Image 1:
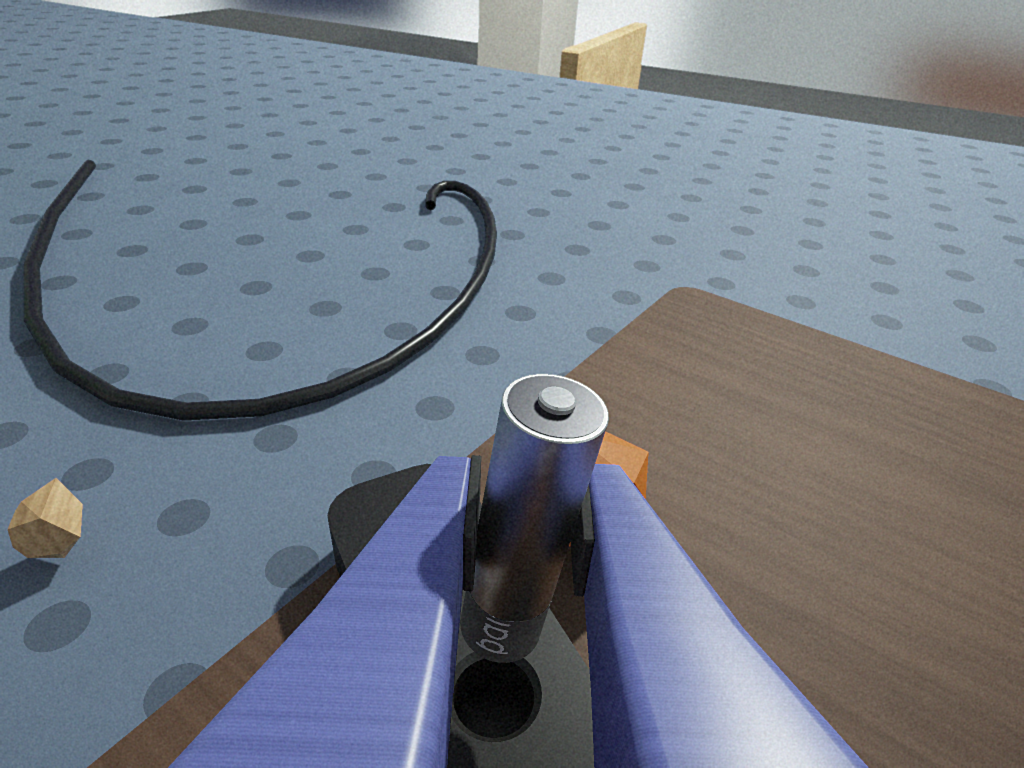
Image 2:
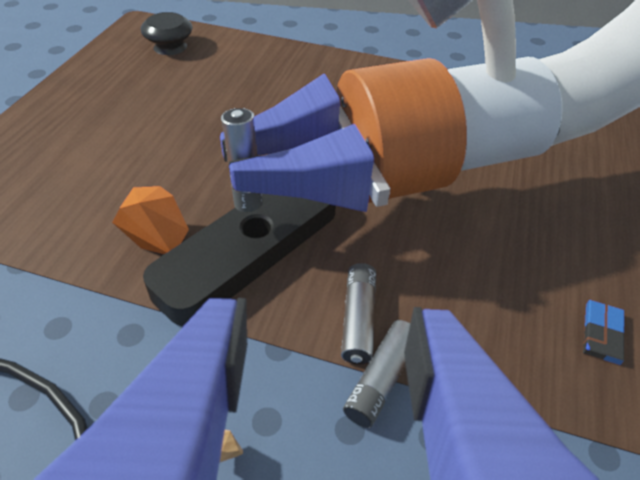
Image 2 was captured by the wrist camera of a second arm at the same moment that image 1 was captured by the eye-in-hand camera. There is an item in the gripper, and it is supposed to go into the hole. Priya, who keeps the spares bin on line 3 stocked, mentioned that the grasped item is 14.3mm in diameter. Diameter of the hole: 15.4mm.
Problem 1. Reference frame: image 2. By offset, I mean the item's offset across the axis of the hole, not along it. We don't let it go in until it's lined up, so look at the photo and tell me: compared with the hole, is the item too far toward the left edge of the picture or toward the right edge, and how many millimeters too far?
Toward the left edge, 3 mm
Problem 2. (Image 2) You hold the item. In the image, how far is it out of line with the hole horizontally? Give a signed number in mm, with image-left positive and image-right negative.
+3 mm
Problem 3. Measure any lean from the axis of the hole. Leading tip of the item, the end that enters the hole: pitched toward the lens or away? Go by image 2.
Toward the lens
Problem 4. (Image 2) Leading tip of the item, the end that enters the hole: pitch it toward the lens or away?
Away
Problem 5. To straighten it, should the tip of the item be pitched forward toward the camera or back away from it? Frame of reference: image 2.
The tip should be pitched back away from the camera.
